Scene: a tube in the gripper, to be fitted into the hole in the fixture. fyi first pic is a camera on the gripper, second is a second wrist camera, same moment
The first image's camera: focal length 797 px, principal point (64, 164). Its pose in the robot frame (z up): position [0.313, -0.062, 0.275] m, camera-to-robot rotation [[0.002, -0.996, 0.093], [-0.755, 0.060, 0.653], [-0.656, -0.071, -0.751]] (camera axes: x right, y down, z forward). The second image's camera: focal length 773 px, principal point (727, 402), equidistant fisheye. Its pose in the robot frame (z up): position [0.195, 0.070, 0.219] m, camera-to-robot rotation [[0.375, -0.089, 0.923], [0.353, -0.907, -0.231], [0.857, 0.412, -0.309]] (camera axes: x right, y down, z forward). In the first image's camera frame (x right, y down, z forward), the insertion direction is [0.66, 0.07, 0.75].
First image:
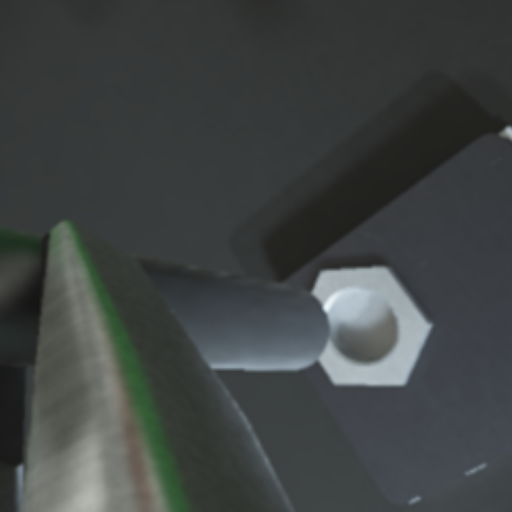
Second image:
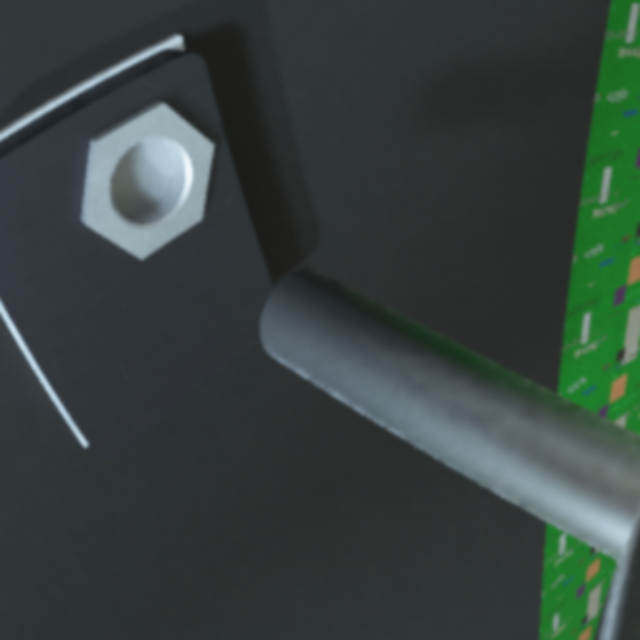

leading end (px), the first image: (289, 327)
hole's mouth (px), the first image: (359, 326)
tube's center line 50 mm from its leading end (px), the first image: (179, 315)
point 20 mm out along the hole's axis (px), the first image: (333, 331)
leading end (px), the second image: (296, 314)
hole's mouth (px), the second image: (150, 182)
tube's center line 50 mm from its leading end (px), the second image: (484, 420)
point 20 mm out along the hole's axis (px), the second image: (180, 201)
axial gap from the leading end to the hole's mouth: 7.1 cm
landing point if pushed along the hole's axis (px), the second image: (162, 222)
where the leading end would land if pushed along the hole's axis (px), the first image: (392, 308)
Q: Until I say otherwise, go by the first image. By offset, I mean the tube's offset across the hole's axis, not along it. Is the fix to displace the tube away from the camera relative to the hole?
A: Yes
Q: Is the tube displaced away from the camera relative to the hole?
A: No
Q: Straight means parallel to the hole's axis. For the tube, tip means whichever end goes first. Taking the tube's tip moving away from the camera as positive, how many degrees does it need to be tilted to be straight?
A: -3°
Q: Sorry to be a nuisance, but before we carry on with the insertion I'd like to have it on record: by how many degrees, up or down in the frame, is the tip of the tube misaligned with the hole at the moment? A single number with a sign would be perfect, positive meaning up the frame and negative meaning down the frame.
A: -7°
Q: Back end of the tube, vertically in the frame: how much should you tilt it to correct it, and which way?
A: 7°, down
